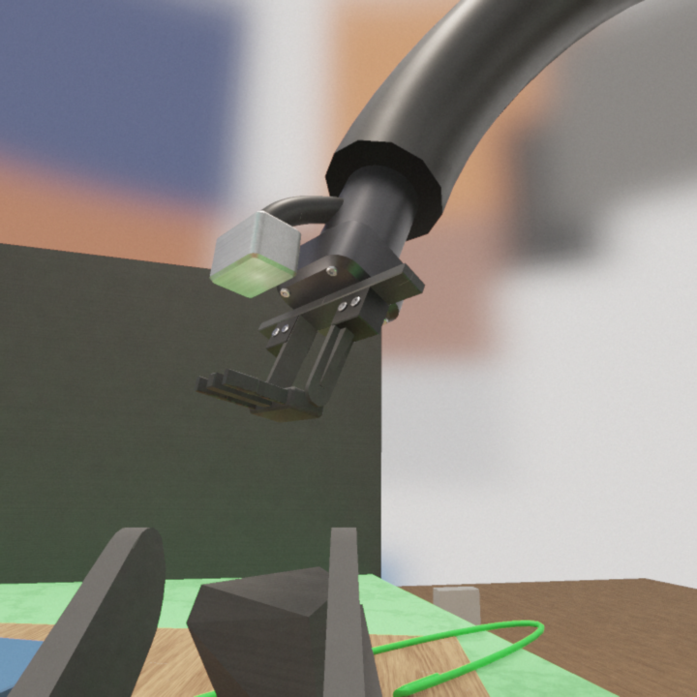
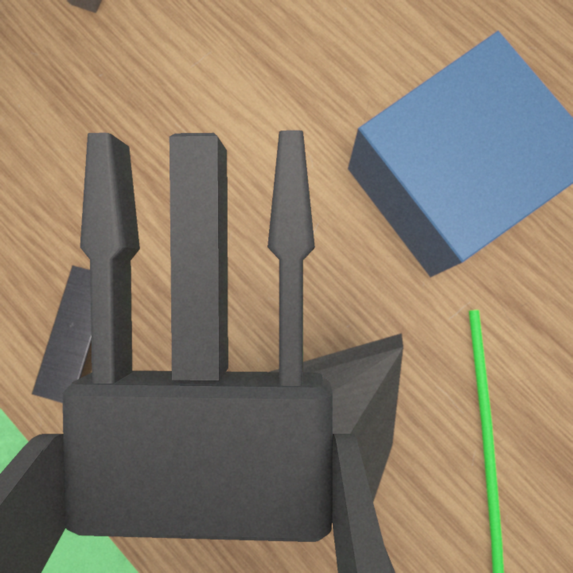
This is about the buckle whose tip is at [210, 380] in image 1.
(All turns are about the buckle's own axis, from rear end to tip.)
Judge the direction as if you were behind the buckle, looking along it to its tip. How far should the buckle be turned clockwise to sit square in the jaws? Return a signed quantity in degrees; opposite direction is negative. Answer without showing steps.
2
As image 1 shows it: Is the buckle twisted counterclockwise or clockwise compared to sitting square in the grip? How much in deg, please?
clockwise, 2°
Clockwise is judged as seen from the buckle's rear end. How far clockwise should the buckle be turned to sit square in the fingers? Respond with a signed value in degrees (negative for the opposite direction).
2
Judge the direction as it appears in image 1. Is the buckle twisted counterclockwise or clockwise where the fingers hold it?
clockwise
